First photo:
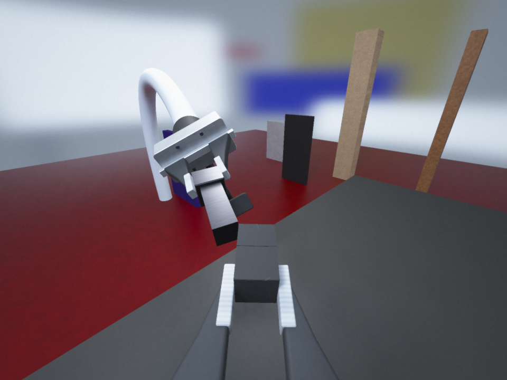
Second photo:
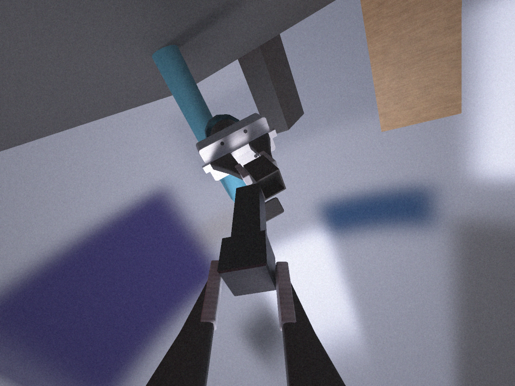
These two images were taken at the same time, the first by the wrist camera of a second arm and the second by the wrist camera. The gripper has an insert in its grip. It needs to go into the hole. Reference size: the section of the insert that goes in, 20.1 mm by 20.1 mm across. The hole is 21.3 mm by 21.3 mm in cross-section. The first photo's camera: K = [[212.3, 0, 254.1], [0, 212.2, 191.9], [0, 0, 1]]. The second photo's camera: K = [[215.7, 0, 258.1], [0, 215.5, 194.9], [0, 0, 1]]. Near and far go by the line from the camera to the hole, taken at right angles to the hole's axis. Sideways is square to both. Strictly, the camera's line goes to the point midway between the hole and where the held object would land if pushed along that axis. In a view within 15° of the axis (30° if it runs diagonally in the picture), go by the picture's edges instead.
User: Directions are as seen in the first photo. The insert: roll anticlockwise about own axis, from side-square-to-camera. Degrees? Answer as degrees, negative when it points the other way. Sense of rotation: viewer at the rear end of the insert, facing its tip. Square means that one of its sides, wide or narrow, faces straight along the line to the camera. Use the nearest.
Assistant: 5
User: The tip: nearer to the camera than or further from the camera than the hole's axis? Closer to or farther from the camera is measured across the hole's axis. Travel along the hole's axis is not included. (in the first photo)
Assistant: further
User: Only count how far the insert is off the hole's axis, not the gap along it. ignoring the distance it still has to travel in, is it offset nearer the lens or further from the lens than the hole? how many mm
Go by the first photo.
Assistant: further from the lens, 12 mm
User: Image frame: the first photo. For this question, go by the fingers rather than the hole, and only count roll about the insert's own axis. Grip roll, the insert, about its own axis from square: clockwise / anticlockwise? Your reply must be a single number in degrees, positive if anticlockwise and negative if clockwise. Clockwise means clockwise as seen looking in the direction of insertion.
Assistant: 18
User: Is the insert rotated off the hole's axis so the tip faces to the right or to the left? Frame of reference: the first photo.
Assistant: right
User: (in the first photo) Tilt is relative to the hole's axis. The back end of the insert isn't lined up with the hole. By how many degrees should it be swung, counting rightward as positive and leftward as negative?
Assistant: +21°
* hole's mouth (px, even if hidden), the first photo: [256, 236]
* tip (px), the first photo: [227, 234]
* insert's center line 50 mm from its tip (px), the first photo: [213, 197]
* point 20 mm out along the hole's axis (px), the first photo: [256, 217]
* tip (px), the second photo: [250, 194]
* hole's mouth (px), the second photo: [271, 185]
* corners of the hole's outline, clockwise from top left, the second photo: [258, 182], [278, 171], [284, 188], [265, 198]
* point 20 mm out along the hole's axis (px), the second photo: [281, 195]
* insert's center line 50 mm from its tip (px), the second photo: [249, 238]
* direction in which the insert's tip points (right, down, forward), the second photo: [-0.02, -0.62, 0.79]
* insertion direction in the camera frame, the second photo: [-0.35, -0.47, 0.81]
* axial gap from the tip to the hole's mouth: 11 mm
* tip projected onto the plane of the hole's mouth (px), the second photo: [247, 189]
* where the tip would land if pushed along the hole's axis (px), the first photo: [225, 244]
